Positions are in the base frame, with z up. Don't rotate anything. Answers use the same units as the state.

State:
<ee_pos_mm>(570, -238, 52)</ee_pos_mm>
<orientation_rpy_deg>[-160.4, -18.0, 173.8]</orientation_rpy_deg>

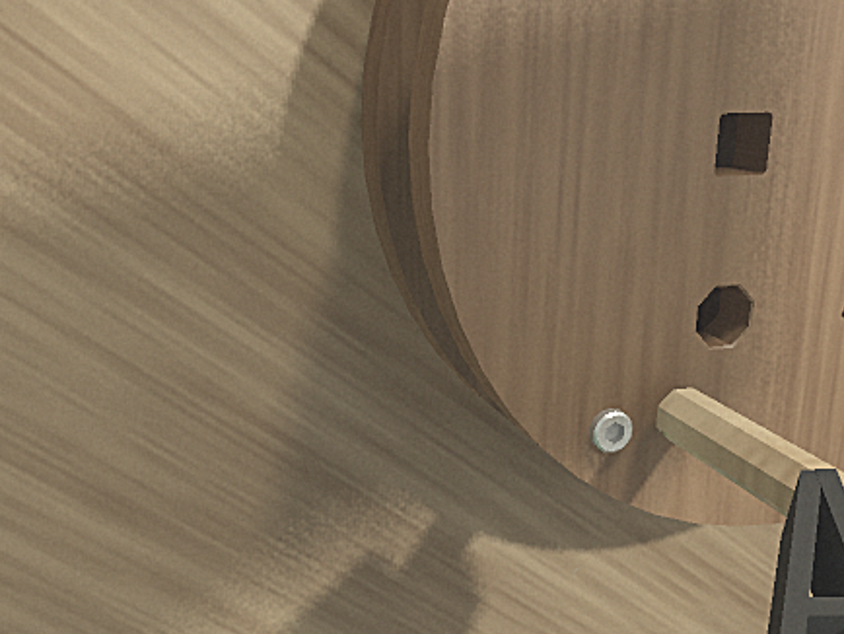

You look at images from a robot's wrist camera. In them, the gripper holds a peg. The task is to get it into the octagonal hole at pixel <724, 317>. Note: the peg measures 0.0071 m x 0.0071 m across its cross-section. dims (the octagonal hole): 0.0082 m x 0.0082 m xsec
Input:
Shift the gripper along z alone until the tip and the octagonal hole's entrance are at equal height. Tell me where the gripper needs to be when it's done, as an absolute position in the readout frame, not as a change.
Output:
(570, -238, 50)

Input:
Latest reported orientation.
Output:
[-160.4, -18.0, 173.8]
